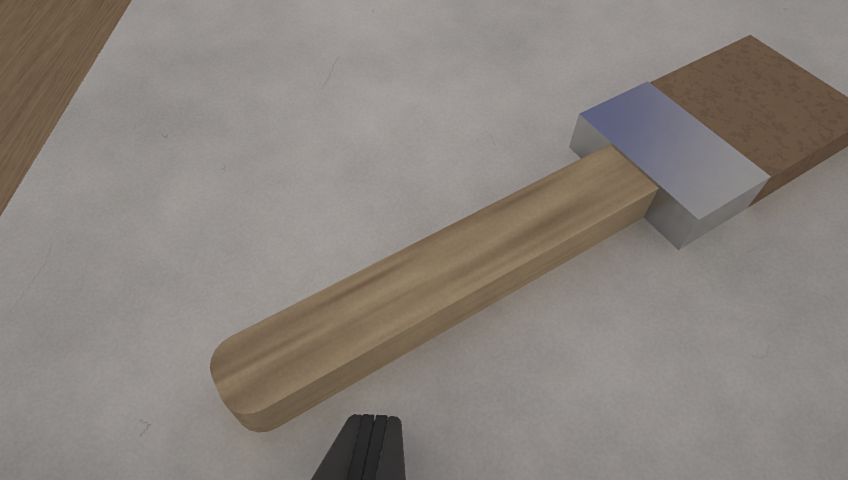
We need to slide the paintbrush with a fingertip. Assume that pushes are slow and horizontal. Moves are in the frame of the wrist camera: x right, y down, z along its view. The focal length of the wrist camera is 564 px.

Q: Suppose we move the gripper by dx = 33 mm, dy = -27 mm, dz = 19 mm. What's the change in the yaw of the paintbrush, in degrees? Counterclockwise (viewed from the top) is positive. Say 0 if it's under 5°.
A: 0

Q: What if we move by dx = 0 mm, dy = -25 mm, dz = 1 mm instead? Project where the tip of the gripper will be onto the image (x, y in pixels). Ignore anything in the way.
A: (375, 300)
